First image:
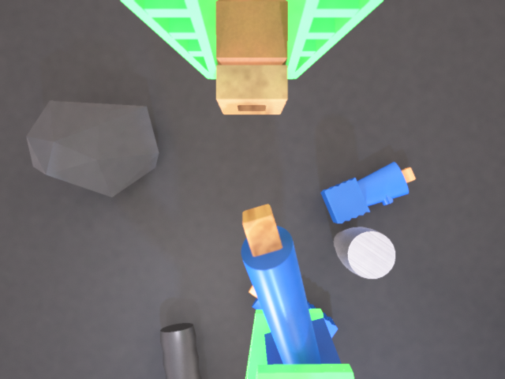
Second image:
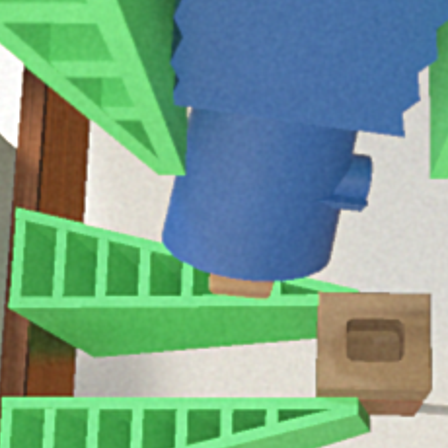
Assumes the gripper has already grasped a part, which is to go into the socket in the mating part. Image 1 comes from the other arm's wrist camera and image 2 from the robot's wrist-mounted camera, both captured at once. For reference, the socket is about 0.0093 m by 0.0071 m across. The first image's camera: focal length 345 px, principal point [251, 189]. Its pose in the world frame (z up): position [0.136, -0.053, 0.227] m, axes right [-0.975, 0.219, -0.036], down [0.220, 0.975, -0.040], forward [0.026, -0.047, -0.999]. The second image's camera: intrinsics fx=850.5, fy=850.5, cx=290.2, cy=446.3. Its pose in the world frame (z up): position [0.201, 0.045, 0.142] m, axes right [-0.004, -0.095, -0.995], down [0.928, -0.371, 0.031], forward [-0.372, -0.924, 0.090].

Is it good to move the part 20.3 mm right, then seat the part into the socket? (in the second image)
Not yet. Swing the part's tail end 11° left and 17° closer to the camera, pivoting on its leading end. Then make that move, and guide it straight in.
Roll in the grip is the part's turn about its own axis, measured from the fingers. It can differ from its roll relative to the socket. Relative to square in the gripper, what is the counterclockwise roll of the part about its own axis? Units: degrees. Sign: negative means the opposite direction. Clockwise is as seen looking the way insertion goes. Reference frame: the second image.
+2
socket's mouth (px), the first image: [251, 108]
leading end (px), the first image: [256, 213]
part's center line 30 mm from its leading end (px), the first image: [295, 337]
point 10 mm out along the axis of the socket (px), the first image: [251, 147]
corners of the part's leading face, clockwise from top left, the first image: [242, 211], [268, 203], [272, 215], [242, 223]
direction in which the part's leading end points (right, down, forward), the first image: [-0.29, -0.93, -0.23]
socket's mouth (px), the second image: [375, 339]
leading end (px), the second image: [240, 279]
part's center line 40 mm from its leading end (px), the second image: [298, 19]
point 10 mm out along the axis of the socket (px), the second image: [380, 321]
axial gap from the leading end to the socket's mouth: 24.5 mm
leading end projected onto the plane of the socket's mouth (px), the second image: [250, 332]
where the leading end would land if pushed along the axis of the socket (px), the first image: [256, 89]
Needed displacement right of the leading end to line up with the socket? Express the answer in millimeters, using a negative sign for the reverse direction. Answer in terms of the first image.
-1.0
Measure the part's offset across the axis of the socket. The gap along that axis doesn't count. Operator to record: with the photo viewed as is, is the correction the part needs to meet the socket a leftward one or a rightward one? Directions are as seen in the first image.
Leftward
